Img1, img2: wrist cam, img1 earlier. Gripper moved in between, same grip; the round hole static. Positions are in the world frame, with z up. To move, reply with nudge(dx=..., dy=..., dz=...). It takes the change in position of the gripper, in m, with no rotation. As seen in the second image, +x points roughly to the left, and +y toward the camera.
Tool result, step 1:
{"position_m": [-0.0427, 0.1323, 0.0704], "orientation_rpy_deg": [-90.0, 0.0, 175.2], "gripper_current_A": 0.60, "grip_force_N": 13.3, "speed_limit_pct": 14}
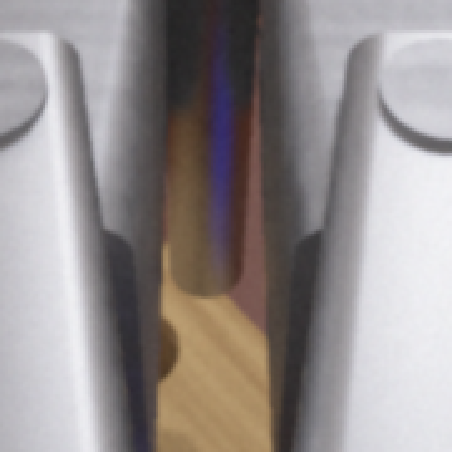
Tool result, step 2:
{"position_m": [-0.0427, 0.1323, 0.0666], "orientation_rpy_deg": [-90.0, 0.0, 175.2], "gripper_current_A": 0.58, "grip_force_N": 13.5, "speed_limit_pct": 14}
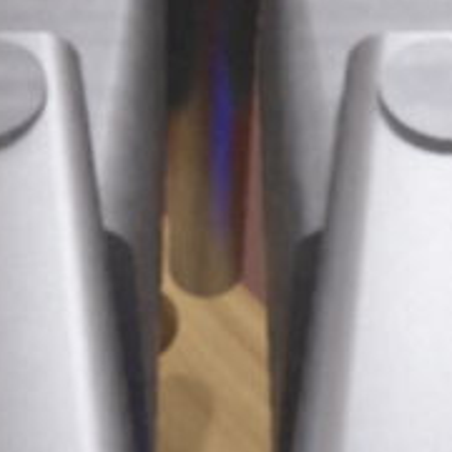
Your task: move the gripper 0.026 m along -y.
nudge(dx=0.0000, dy=-0.0260, dz=0.0000)
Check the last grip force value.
13.5 N
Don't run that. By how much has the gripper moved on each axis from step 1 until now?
[0.0000, 0.0000, -0.0038]
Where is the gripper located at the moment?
[-0.0427, 0.1323, 0.0666]
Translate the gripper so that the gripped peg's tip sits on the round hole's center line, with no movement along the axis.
nudge(dx=0.0056, dy=-0.0014, dz=0.0000)
